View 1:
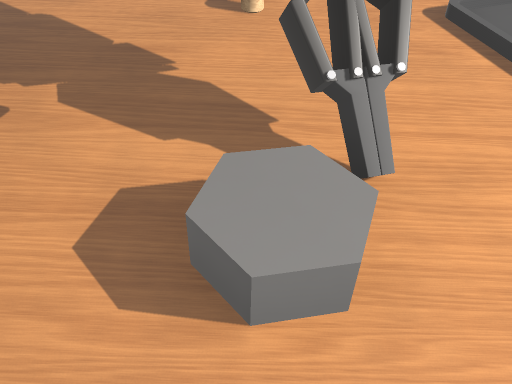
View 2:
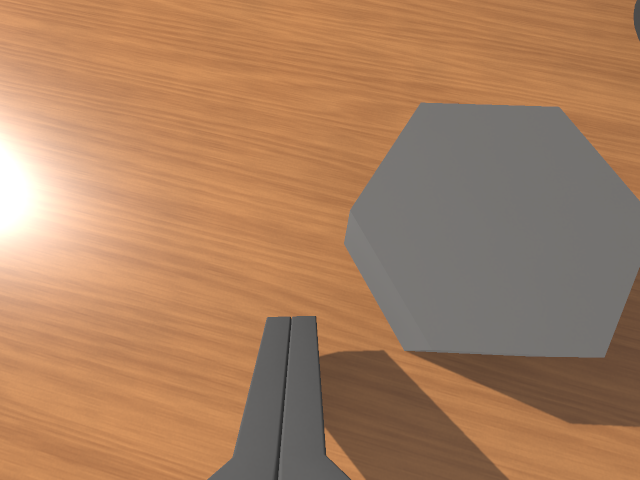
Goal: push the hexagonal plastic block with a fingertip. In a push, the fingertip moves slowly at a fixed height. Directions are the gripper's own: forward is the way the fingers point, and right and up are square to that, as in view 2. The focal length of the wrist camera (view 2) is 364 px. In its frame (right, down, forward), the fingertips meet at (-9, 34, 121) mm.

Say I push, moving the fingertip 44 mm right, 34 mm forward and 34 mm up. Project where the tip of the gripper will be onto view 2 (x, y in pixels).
(411, 203)

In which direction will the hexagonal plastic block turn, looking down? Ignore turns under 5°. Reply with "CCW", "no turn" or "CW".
CW
